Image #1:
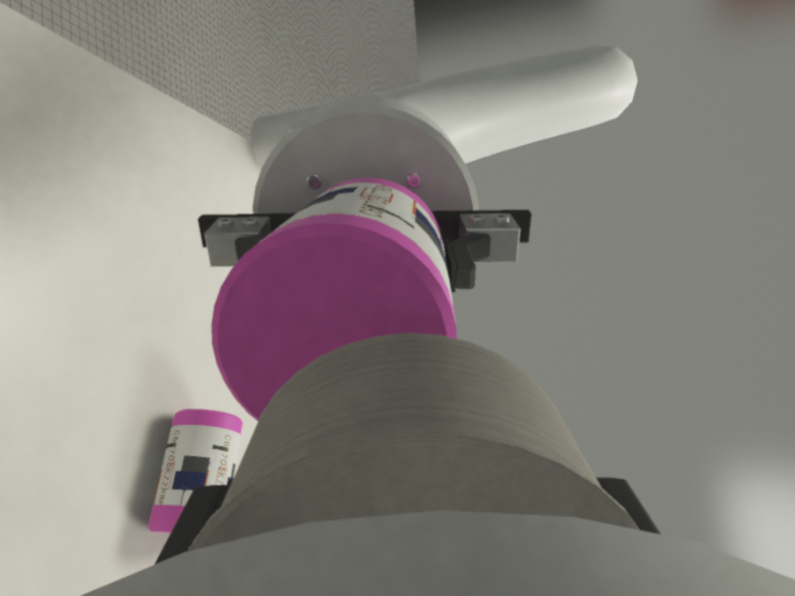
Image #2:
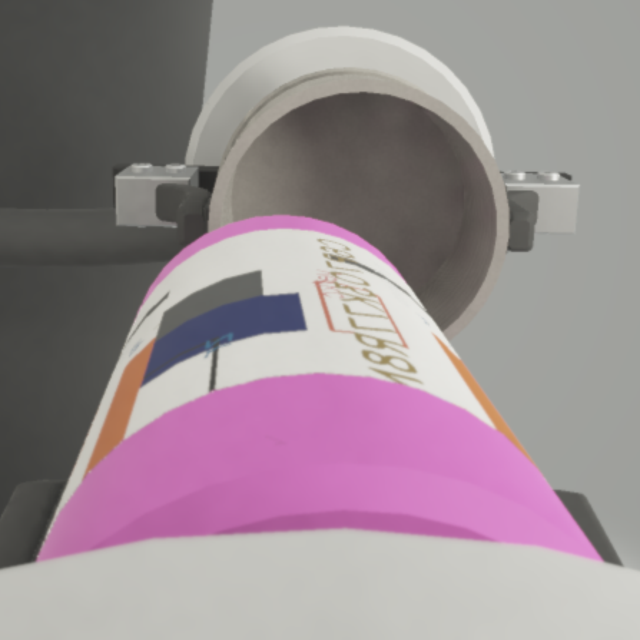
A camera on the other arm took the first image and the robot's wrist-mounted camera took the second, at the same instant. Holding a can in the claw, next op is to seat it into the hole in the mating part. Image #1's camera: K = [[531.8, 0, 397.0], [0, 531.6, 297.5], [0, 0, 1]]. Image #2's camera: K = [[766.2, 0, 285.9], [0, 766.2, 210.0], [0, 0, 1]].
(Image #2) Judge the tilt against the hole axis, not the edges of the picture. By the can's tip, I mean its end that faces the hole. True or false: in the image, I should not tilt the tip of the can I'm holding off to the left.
True
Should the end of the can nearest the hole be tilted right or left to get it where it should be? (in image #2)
right
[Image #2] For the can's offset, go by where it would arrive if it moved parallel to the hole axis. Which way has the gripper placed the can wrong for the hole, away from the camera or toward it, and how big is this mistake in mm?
Away from the camera, 15 mm.
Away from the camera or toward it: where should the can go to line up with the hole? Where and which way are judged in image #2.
Toward it
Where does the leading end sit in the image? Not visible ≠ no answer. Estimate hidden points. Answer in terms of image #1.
(331,349)
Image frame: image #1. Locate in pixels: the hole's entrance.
(409,483)
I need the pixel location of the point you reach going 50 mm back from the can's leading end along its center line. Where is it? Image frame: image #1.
(359,276)
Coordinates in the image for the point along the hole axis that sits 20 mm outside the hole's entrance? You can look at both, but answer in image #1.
(406,420)
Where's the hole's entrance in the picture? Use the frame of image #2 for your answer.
(358,231)
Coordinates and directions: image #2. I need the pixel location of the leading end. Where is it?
(278,354)
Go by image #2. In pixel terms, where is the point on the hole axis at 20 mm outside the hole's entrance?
(369,259)
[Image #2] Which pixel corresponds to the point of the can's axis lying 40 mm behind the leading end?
(293,482)
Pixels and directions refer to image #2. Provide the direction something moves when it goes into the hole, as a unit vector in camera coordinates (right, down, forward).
[0.00, -0.20, 0.98]
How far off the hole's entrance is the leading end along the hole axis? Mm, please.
18 mm
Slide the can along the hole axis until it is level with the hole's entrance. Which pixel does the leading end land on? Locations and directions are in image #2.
(279,318)
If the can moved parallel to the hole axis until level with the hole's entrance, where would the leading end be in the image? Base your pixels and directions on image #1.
(320,395)
